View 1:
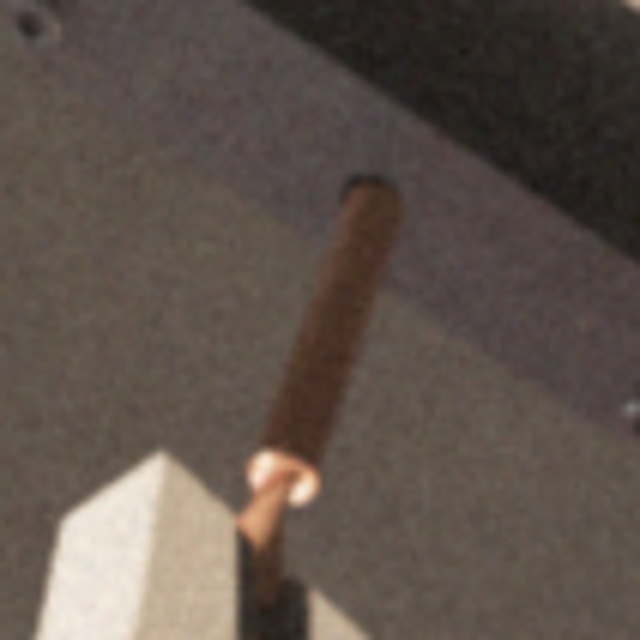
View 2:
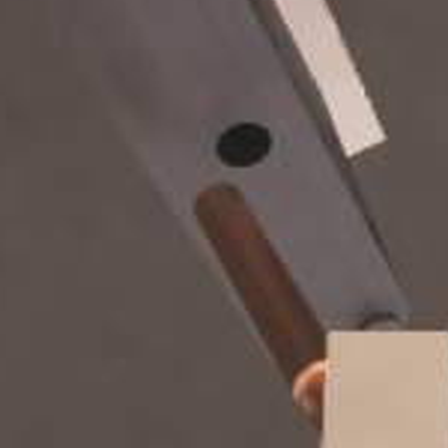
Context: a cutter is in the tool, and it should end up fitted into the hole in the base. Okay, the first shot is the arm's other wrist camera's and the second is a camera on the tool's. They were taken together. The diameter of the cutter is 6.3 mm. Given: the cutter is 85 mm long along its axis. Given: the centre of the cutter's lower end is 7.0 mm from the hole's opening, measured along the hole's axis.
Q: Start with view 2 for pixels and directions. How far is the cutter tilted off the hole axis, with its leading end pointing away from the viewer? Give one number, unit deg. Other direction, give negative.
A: 7
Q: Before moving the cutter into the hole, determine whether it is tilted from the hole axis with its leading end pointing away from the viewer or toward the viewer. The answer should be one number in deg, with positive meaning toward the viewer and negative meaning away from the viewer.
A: -7
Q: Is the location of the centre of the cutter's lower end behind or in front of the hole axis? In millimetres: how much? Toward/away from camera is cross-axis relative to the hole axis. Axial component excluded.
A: 1 mm behind
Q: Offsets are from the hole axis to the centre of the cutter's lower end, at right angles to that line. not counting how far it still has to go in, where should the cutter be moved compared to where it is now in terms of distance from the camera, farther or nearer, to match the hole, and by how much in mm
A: nearer, 1 mm
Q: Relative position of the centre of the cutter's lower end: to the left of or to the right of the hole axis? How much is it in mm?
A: 5 mm left
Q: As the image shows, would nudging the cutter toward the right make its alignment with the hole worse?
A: No
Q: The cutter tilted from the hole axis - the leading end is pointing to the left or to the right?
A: left
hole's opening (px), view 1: (371, 202)
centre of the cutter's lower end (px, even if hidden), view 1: (377, 202)
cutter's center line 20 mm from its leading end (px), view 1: (329, 341)
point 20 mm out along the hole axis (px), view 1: (322, 309)
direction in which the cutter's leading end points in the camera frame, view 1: [0.28, -0.76, 0.58]
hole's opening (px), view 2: (244, 145)
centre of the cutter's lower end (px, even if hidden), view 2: (217, 202)
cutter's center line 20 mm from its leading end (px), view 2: (269, 293)
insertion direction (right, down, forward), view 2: [-0.27, -0.70, 0.66]
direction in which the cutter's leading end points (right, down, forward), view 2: [-0.37, -0.58, 0.73]
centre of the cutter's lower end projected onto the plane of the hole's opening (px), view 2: (205, 166)
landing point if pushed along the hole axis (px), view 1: (394, 166)
